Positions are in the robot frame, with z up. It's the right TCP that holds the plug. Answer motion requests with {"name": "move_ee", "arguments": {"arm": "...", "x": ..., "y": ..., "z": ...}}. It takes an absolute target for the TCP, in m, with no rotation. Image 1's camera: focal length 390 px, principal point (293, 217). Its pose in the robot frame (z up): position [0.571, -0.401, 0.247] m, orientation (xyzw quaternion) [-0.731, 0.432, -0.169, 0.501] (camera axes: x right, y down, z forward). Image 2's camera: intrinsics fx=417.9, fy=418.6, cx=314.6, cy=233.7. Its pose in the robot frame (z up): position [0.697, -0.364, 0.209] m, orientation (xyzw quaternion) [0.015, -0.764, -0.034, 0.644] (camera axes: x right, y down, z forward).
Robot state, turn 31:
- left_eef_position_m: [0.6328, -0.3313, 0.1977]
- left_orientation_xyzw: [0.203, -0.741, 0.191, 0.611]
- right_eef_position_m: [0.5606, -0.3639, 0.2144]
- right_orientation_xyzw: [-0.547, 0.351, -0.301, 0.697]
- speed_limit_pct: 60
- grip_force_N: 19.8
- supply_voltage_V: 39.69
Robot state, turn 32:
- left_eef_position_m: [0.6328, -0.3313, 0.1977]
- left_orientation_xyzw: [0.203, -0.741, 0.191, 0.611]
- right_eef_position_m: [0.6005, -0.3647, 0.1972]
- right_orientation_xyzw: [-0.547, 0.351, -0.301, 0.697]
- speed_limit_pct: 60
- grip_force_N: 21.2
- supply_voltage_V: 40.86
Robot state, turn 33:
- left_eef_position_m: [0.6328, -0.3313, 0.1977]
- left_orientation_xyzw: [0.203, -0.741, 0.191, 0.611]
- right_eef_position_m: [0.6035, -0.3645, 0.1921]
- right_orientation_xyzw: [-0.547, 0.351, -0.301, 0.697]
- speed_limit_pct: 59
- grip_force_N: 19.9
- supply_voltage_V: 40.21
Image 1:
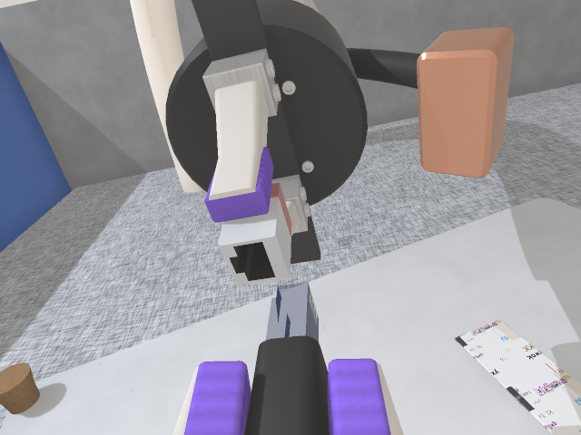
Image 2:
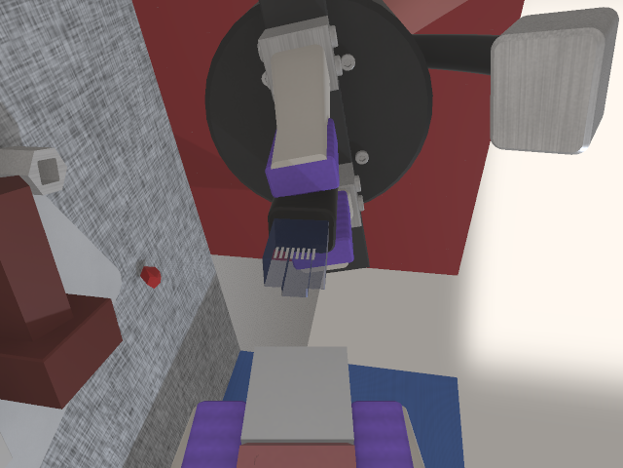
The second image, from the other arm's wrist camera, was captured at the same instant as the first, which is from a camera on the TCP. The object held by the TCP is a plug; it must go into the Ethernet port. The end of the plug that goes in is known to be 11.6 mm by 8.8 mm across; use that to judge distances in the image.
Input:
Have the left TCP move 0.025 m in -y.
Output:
{"name": "move_ee", "arguments": {"arm": "left", "x": 0.6328, "y": -0.3563, "z": 0.1977}}
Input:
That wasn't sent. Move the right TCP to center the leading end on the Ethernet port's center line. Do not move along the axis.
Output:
{"name": "move_ee", "arguments": {"arm": "right", "x": 0.5974, "y": -0.3554, "z": 0.1933}}
